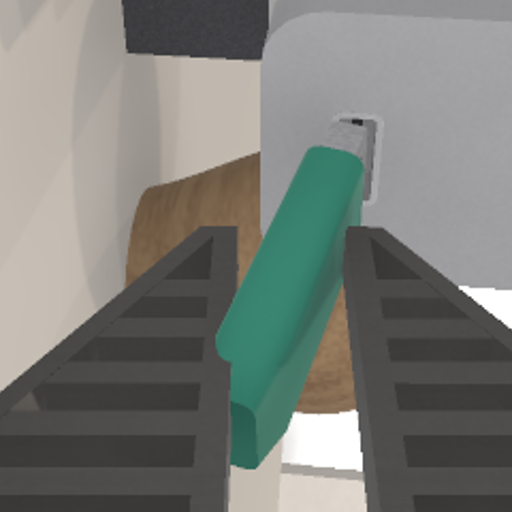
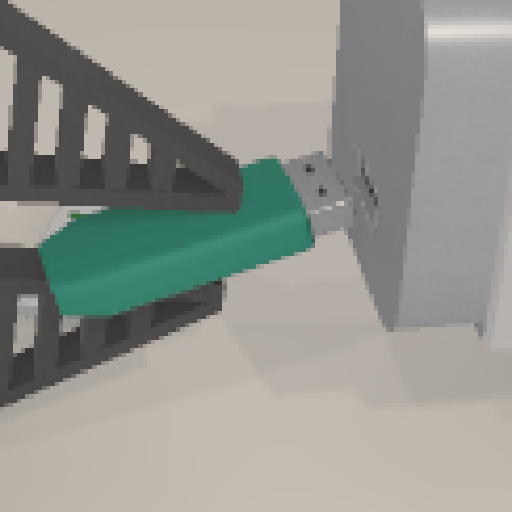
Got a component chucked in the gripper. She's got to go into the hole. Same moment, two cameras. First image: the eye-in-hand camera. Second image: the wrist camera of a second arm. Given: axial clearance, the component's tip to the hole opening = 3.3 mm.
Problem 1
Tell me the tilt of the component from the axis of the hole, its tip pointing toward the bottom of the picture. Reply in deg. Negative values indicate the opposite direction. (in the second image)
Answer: -15
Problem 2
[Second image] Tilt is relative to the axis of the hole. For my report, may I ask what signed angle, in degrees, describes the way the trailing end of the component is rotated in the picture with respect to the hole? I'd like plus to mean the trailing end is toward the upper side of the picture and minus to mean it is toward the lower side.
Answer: -15°
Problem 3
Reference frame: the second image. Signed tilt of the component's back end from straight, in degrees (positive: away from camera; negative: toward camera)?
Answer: +3°
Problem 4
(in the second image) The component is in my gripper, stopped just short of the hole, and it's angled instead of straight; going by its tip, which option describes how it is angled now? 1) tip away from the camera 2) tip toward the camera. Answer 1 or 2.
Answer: 2
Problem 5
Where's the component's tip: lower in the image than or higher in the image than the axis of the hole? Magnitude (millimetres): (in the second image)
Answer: 0 mm
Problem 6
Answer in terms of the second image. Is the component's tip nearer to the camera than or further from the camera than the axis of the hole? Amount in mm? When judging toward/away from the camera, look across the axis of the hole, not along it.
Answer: further, 2 mm
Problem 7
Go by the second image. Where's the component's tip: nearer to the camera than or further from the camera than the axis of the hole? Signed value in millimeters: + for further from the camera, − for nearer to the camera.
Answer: 2
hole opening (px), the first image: (355, 160)
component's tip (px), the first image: (348, 161)
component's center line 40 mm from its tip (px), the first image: (241, 410)
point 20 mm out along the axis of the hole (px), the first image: (350, 257)
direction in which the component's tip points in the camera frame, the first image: [0.33, -0.61, 0.72]
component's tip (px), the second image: (339, 186)
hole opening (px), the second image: (365, 188)
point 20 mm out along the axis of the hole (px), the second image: (226, 196)
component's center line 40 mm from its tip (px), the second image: (69, 274)
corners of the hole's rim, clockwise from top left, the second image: (355, 147), (377, 200), (374, 230), (353, 176)
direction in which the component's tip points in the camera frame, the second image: [0.91, -0.32, 0.26]
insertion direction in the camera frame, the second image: [0.94, -0.07, 0.33]
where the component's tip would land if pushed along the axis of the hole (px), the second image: (361, 185)
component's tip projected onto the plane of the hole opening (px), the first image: (349, 147)
